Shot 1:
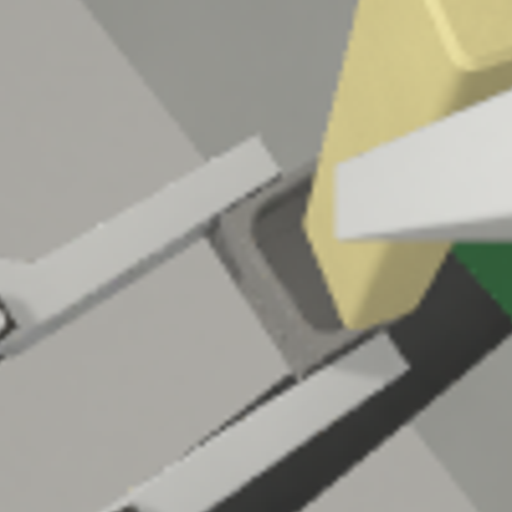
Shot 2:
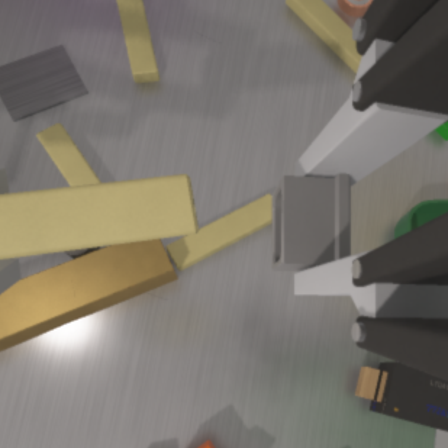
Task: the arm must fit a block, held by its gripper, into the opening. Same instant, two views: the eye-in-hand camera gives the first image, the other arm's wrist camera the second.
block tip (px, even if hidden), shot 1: (360, 263)
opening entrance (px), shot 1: (325, 253)
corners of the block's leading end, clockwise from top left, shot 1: (307, 221), (369, 200), (414, 305), (350, 328)
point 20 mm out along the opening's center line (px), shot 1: (344, 233)
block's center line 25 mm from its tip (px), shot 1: (383, 205)
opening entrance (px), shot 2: (276, 226)
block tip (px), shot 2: (194, 204)
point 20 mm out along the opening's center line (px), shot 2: (220, 223)
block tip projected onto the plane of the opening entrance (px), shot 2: (278, 208)
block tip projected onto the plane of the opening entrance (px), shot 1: (331, 288)
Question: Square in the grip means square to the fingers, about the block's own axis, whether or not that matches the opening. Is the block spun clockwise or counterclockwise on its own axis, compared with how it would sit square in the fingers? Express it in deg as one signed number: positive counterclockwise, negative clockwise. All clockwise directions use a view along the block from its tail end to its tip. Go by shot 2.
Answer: 19
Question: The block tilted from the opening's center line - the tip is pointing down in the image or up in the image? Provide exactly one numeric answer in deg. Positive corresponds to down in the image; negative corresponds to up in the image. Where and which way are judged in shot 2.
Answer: -10
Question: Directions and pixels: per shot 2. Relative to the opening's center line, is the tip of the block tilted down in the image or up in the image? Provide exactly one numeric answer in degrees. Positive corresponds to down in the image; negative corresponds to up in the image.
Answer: -10
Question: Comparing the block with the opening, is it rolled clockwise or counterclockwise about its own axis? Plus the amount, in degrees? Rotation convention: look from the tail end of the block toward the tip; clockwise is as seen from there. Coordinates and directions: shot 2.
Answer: clockwise, 13 degrees
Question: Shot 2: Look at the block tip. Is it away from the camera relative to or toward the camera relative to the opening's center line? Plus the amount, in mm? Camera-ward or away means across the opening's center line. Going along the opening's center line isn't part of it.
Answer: toward, 1 mm
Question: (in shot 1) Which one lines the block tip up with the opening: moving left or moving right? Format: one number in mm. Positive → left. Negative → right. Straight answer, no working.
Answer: 1
